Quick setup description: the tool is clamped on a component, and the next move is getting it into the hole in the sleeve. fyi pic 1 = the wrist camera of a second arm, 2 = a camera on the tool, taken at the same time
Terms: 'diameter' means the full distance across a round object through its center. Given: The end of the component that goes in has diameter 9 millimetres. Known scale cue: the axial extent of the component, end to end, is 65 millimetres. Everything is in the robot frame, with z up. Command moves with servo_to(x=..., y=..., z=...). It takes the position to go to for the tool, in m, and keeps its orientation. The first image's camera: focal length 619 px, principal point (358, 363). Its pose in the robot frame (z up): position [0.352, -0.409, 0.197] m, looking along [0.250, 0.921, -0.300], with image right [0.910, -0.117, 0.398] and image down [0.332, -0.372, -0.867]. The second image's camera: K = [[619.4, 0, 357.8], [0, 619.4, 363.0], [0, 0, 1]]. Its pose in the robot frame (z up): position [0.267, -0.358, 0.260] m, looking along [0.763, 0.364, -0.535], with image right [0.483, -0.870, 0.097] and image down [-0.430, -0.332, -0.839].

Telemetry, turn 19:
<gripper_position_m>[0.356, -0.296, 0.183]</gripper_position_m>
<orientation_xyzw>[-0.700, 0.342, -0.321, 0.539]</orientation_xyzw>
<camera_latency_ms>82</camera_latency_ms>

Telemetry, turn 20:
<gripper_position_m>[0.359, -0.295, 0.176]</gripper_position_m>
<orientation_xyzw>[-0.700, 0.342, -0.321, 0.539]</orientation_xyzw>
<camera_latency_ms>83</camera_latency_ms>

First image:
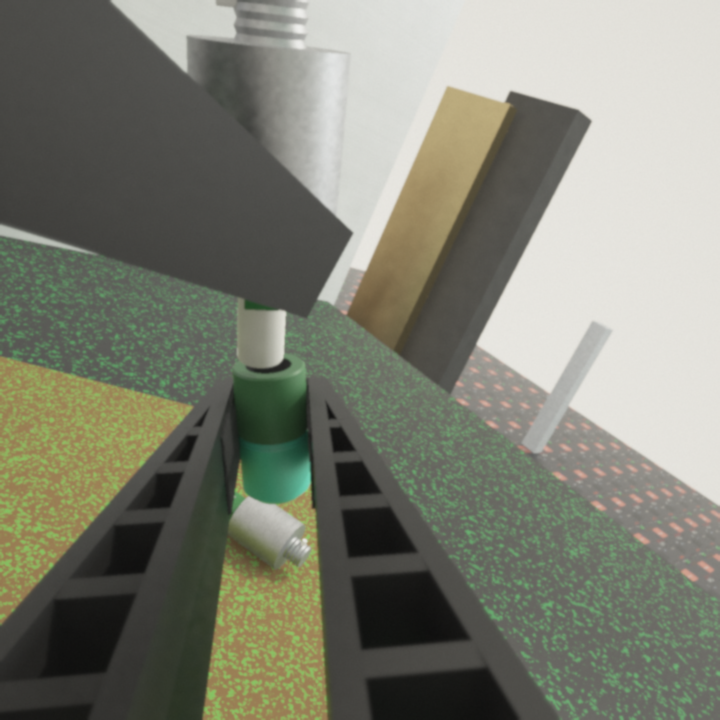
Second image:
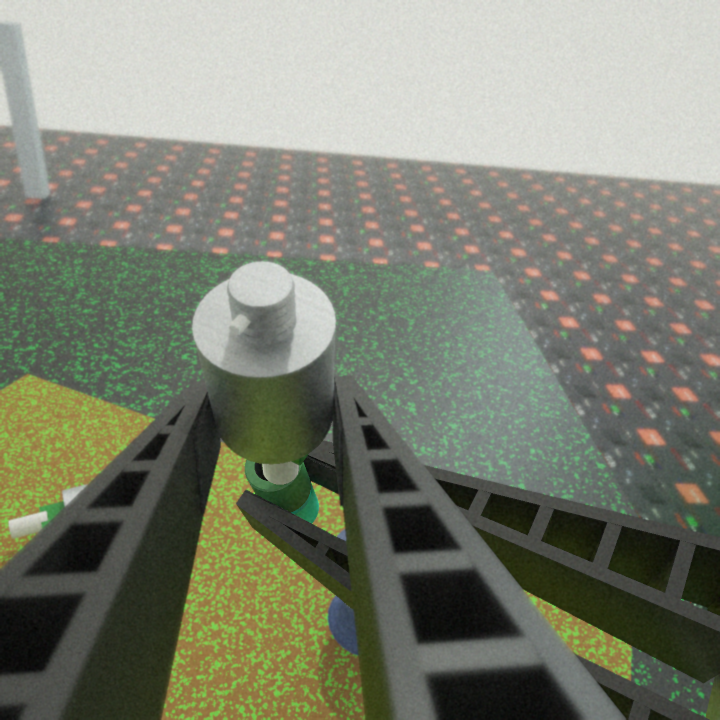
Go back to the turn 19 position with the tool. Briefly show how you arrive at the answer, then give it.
Now at [0.359, -0.295, 0.176]
Move by [-0.003, -0.001, 0.007]
x: 0.359 - 0.003 = 0.356
y: -0.295 - 0.001 = -0.296
z: 0.176 + 0.007 = 0.183
Answer: servo_to(x=0.356, y=-0.296, z=0.183)
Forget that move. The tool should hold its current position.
servo_to(x=0.359, y=-0.295, z=0.176)
